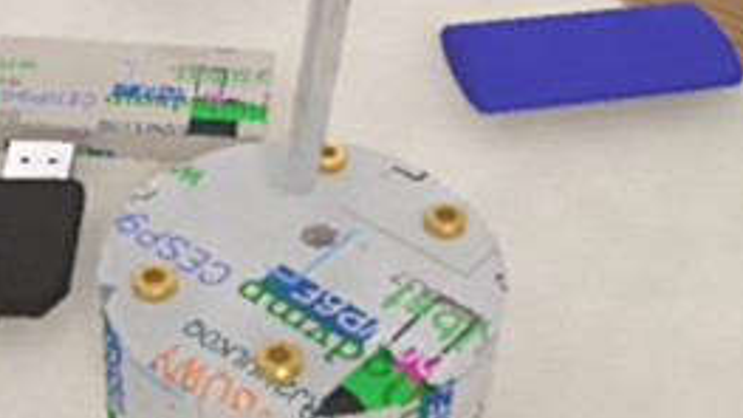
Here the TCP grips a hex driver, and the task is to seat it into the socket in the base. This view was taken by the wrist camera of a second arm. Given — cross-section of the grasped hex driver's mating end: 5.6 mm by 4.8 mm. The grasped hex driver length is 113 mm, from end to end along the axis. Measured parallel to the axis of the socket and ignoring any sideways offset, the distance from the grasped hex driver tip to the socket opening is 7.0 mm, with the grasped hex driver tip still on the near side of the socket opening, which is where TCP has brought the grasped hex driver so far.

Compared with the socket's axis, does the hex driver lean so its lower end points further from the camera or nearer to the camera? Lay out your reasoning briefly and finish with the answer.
Lower end at (298, 186)
30 mm back along its center line: (325, 29)
If it were straight, that would be at (306, 18)
The difference has a component of 8.5 px nearer to the camera
At about 3.88 px/mm, that's 8.5 / 3.88 = 2.2 mm
Its rear end leans asin(2.2 / 30) = 4° that way, so its lower end points further from the camera
Answer: Further

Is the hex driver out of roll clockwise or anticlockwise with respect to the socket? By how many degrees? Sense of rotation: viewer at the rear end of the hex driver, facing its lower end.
Unclear from this view: somewhere between 2° anticlockwise and 30° anticlockwise. I'd look again from closer, or from another side.

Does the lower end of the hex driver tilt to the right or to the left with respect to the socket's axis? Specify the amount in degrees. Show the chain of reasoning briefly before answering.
Lower end at (298, 186)
30 mm back along its center line: (325, 29)
If it were straight, that would be at (306, 18)
The difference has a component of 19.4 px to the right
At about 7.21 px/mm, that's 19.4 / 7.21 = 2.7 mm
Its rear end leans asin(2.7 / 30) = 5° that way, so its lower end points to the left
Answer: Left, 5°

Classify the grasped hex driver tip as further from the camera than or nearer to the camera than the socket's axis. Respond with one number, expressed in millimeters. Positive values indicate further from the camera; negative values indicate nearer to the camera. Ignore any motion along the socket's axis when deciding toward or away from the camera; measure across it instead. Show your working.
Lower end at (298, 186), socket at (318, 236)
Gap along the axis ≈ 7.0 mm
Pushed straight in, it lands at (297, 221)
Its miss has a component of 13.6 px further from the camera
Scale that way ≈ 4.26 px/mm
Offset = 13.6 / 4.26 = 3.2 mm
Answer: 3.2
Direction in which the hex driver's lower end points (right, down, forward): [-0.14, 0.76, 0.64]
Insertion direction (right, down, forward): [-0.05, 0.81, 0.58]
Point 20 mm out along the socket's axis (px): (324, 131)
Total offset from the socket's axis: 4.6 mm
